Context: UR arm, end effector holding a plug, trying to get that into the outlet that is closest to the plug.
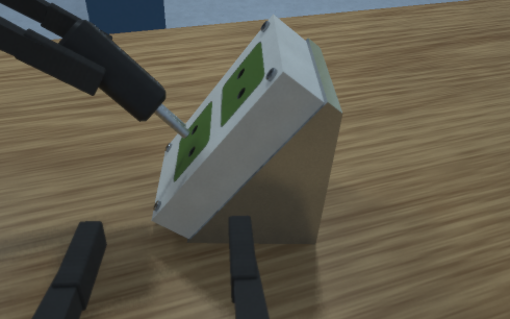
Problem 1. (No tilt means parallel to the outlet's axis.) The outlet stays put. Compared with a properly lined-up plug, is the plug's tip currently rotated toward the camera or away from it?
The tip is rotated 3° toward the camera.

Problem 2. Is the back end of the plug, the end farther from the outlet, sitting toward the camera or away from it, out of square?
Away from it

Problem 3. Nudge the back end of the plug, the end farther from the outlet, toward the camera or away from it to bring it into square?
Toward the camera

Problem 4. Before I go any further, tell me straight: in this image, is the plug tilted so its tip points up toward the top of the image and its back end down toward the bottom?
No

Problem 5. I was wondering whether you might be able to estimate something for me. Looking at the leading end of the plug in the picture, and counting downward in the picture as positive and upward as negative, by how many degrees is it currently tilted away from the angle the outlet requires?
+10°

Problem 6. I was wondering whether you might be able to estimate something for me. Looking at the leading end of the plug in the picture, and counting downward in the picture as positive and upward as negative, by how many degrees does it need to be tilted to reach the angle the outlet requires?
-10°

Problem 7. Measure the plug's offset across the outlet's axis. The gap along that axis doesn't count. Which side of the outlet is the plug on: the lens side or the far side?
the lens side

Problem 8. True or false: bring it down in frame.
True
